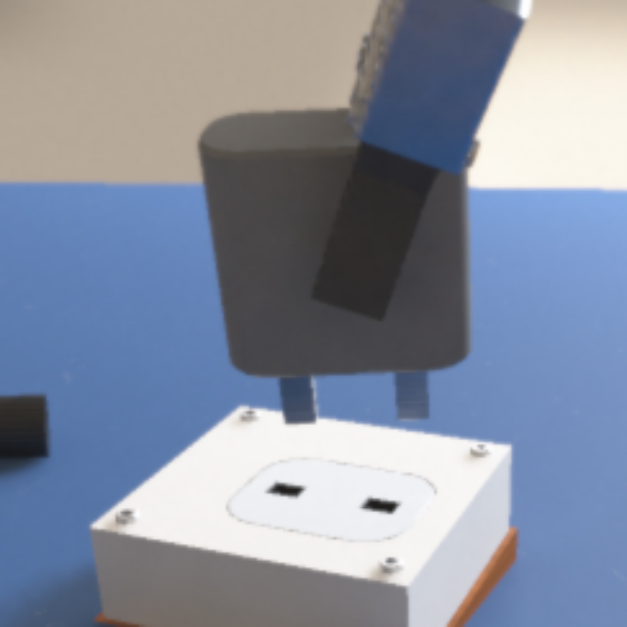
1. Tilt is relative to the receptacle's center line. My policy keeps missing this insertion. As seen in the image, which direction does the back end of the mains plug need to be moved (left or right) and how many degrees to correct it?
Right, 2 degrees
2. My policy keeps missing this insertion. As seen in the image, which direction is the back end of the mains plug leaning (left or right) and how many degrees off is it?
Left, 2 degrees
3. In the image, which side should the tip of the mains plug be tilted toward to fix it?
Left
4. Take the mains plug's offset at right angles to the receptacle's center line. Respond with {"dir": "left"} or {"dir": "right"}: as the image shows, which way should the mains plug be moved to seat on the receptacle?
{"dir": "left"}
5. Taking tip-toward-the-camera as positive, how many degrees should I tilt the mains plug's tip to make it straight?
8 degrees
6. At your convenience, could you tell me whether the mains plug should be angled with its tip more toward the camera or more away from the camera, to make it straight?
Toward
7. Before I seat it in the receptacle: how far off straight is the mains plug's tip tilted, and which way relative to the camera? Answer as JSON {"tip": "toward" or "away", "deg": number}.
{"tip": "away", "deg": 8}
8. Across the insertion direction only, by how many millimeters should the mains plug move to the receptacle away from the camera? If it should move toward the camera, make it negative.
+12.8 mm
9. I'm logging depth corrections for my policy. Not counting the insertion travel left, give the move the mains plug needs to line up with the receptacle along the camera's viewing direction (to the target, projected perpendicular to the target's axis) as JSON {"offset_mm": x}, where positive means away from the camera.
{"offset_mm": 12.8}
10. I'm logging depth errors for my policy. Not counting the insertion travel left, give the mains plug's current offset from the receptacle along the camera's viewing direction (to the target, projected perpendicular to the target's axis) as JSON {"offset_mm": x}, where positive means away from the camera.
{"offset_mm": -12.8}
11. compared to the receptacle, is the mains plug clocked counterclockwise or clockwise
counterclockwise
